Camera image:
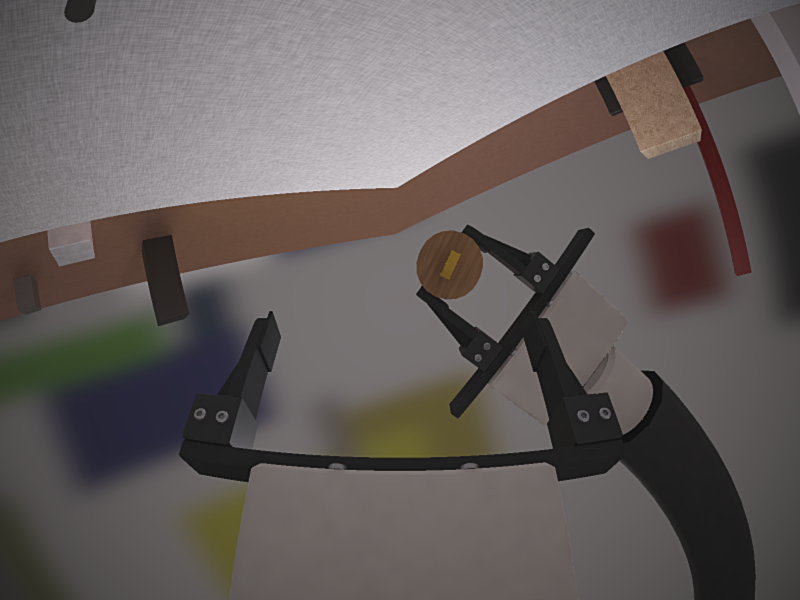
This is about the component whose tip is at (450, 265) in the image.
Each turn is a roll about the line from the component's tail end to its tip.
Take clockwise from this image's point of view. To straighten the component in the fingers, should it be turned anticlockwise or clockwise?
clockwise
